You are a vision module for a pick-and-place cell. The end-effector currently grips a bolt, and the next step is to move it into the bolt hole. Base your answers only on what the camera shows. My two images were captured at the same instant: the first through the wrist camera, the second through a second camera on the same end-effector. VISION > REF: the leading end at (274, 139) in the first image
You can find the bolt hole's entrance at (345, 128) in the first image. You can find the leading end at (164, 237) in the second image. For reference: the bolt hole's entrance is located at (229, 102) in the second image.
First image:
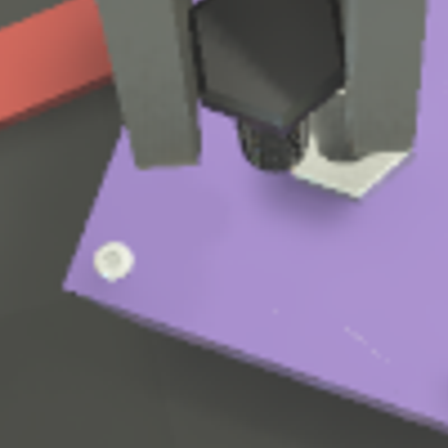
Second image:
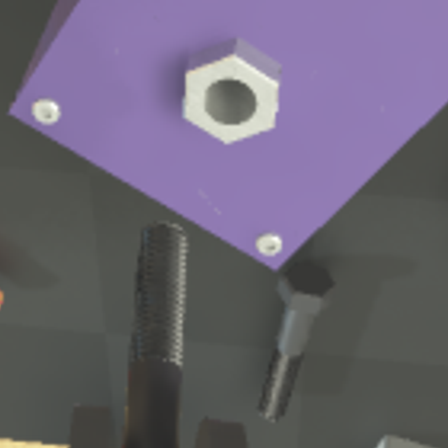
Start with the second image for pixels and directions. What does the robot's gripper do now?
Swing the bolt's tail end 7° left and 4° closer to the camera, pivoting on its leading end. Shift the bolt 5.4 mm right and 7.6 mm closer to the camera. Then guide it straight in.
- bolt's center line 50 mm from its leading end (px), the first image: (268, 42)
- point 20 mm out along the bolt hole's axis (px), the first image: (328, 90)
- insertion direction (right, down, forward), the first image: [0.12, 0.21, 0.97]
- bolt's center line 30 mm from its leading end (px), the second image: (154, 389)
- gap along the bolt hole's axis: 29.0 mm
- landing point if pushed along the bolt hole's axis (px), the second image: (191, 130)
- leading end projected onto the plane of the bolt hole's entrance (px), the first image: (306, 188)
